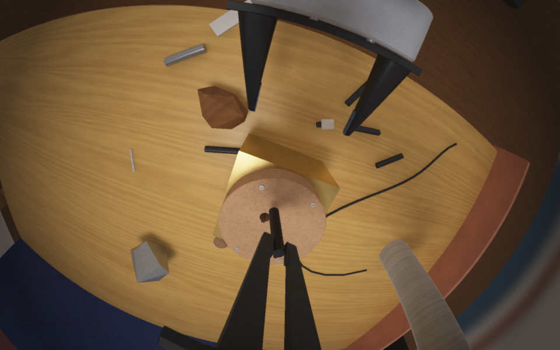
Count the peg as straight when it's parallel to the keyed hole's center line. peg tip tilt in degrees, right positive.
-4

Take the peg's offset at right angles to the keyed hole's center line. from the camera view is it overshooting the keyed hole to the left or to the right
to the right

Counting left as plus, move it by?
8.5 mm

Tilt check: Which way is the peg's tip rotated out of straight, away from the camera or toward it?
The tip is rotated 5° toward the camera.

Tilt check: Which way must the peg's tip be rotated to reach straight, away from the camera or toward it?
The tip must be rotated 5° away from the camera.

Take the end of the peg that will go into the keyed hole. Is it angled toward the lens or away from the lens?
Toward the lens

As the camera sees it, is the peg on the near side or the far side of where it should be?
the near side
